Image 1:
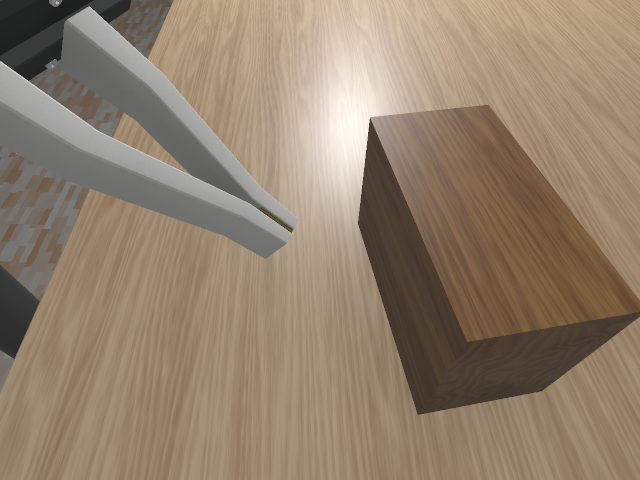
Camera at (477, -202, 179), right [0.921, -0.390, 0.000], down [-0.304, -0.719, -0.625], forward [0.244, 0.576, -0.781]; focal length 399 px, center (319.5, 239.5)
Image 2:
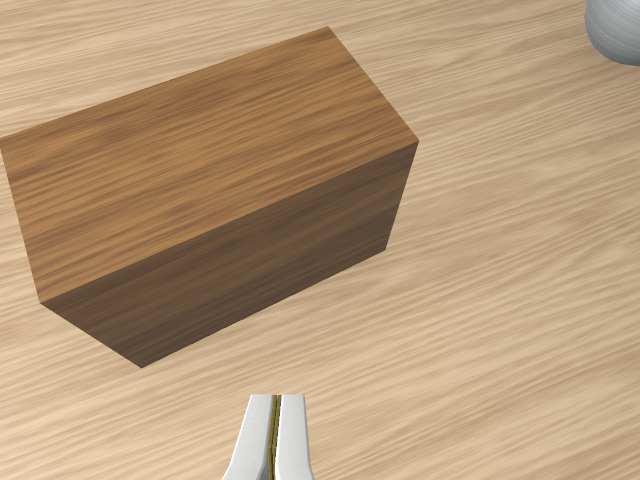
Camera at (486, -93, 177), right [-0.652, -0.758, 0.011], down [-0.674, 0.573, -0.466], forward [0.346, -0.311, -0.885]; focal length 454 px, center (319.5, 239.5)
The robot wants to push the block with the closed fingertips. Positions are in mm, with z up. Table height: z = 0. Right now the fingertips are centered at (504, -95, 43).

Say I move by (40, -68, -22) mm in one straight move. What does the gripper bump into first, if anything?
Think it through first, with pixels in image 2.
Path of the gripper's tip: (278, 420) to (353, 225)
Height above the table: 43 mm to 21 mm
After 58 mm, a finger hits the block at (317, 245).
Answer: The block
